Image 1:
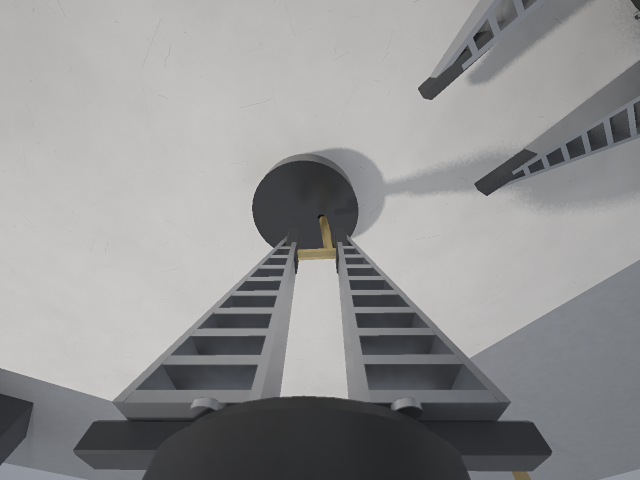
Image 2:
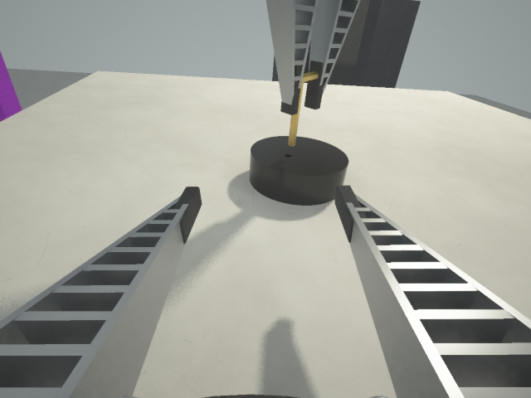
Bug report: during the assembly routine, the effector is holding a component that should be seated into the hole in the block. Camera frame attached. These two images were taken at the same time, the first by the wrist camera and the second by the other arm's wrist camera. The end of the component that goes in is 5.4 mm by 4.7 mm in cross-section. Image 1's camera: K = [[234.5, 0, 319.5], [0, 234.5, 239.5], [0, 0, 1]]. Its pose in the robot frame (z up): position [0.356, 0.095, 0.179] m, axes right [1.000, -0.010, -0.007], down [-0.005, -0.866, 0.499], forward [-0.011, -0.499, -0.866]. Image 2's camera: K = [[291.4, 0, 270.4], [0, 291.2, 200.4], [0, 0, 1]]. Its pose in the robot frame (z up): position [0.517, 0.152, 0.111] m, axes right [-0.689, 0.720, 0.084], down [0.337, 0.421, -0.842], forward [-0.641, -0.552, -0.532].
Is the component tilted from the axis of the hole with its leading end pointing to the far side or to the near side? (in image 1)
Far side

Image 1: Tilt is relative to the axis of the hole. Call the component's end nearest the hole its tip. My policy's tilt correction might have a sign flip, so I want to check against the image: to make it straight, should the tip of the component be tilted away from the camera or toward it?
The tip should be tilted toward the camera.
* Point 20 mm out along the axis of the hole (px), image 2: (291, 130)
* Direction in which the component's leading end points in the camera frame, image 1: [-0.07, -0.45, 0.89]

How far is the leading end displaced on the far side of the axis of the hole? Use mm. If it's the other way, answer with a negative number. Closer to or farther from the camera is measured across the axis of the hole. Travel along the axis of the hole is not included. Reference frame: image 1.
-3.0

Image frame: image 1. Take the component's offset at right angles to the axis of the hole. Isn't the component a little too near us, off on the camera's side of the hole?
Yes
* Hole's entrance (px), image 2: (288, 155)

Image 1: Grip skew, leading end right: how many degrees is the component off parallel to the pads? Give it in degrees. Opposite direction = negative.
-4

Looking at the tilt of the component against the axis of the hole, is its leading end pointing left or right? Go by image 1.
Left

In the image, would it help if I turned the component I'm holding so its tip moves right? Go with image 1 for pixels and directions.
Yes
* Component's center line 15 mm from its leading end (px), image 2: (293, 125)
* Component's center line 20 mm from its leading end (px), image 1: (325, 231)
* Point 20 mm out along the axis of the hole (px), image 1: (321, 230)
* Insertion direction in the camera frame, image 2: [-0.08, 0.84, 0.53]
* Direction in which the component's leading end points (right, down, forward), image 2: [-0.07, 0.79, 0.61]
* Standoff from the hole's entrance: 9.6 mm
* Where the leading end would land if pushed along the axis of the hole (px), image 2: (289, 157)
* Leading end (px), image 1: (323, 219)

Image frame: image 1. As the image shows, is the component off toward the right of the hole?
Yes

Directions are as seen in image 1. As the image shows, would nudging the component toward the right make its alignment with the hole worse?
Yes
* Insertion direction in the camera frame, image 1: [0.01, -0.50, 0.87]
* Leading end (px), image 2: (291, 145)
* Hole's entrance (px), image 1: (321, 217)

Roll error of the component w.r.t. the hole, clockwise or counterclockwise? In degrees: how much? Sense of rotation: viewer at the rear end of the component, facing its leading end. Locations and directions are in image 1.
Unclear from this view: probably between 18° clockwise and 17° counterclockwise. A closer look or another angle would help.
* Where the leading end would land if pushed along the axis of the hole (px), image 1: (323, 213)

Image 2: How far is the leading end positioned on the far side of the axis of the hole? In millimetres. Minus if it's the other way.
-2.9

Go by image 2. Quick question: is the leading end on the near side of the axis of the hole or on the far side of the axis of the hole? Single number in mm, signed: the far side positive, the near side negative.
-2.9
